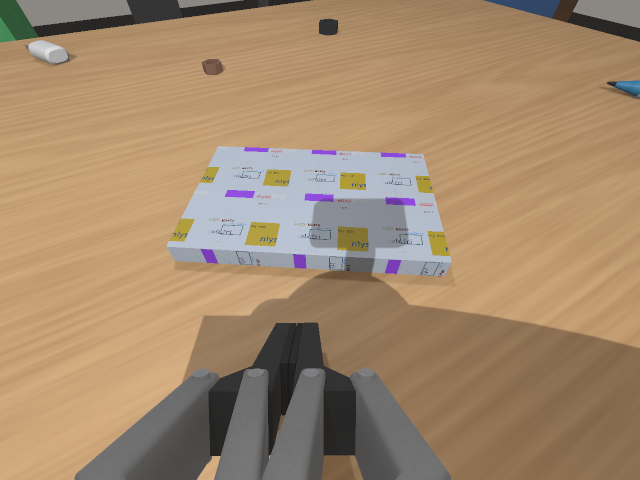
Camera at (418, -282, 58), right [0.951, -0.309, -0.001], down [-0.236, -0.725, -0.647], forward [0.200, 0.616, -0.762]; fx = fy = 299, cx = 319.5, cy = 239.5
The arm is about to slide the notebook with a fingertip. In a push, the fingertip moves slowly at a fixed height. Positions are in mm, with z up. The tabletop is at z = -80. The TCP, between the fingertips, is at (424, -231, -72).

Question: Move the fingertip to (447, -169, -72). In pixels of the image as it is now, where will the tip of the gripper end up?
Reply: (308, 231)

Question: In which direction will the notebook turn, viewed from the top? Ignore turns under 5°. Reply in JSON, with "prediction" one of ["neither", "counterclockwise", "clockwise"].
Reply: {"prediction": "neither"}

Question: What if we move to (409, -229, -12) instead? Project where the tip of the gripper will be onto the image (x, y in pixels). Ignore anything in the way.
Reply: (231, 271)

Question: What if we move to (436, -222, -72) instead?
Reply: (316, 317)
